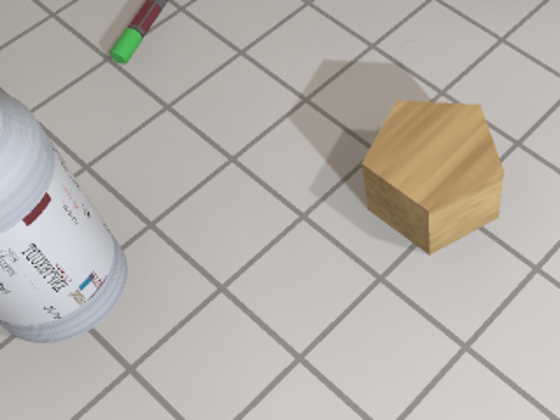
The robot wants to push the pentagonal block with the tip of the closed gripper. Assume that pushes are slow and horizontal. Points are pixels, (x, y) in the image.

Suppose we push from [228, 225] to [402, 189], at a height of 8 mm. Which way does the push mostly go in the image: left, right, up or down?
right

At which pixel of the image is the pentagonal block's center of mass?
[434, 173]

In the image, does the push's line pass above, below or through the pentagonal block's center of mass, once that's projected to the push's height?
Through it

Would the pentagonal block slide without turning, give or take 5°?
Yes
